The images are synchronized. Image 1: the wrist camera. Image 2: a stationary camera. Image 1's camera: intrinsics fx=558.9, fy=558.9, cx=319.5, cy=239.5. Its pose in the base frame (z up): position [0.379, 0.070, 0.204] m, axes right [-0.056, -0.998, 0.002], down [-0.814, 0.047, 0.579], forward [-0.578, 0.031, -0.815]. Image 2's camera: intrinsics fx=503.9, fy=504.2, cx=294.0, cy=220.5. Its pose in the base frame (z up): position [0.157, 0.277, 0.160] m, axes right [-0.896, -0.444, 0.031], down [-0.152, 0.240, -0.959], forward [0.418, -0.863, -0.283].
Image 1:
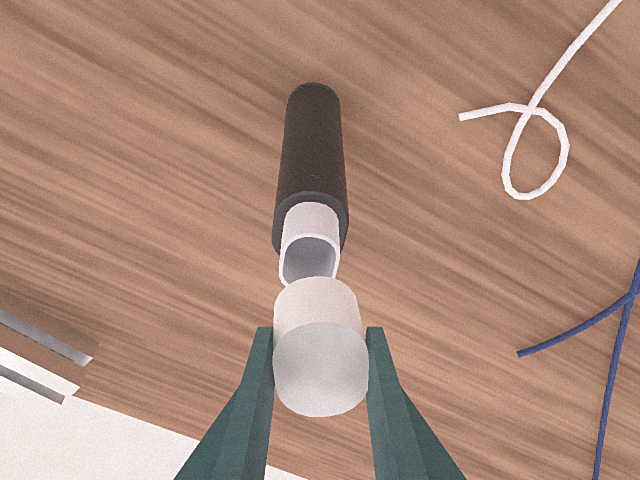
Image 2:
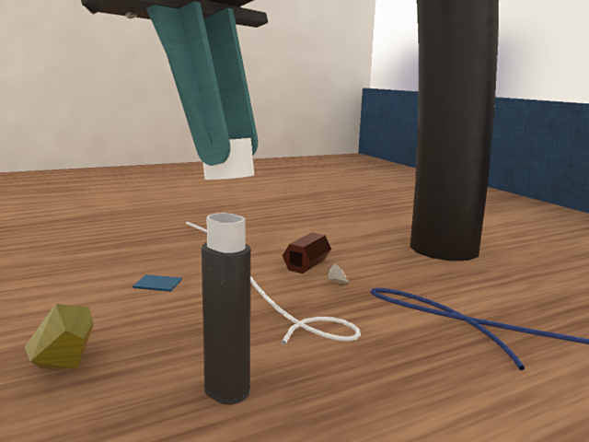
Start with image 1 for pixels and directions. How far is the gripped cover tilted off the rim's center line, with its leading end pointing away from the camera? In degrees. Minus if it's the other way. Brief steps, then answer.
Leading end at (317, 321)
10 mm back along its center line: (319, 347)
If it were straight, that would be at (316, 353)
The difference has a component of 5.3 px toward the camera
At about 3.28 px/mm, that's 5.3 / 3.28 = 1.6 mm
Its back end leans asin(1.6 / 10) = 9° that way, so its leading end points away from the camera
So: 9

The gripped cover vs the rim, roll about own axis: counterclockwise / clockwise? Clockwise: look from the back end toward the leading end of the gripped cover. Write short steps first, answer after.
Across its leading end, its midline runs from (275, 325) to (358, 317)
Matched to the rim, that would run from (275, 316) to (357, 325)
So it's rolled about 14° counterclockwise
So: Counterclockwise

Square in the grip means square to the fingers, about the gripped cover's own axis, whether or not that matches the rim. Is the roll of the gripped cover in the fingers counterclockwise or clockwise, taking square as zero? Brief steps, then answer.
Across its leading end, its midline runs from (275, 325) to (358, 317)
Square in the fingers, that would run from (275, 322) to (358, 319)
So it's rolled about 4° counterclockwise
So: Counterclockwise

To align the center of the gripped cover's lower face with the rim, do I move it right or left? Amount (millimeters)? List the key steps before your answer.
Leading end at (317, 321), rim at (309, 264)
Gap along the axis ≈ 20.0 mm
Pushed straight on, it lands at (317, 267)
Its miss has a component of 8.2 px right
Scale that way ≈ 3.88 px/mm
Offset = 8.2 / 3.88 = 2.1 mm
So: Left, 2.1 mm

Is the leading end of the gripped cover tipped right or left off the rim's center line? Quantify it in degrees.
Left, 3°

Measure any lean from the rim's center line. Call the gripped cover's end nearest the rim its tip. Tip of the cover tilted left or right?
Left

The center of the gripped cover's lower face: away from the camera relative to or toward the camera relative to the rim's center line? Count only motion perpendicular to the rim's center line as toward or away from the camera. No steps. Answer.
Away

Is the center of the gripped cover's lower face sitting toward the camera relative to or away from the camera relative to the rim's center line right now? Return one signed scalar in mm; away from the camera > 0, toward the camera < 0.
0.8
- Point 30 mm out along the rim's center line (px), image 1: (307, 350)
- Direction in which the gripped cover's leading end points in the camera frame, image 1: [-0.06, -0.44, 0.90]
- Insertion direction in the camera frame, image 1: [0.00, -0.58, 0.82]
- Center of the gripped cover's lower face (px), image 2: (229, 177)
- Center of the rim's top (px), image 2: (225, 218)
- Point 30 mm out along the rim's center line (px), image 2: (225, 157)
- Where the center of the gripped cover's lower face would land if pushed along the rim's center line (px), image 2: (229, 217)
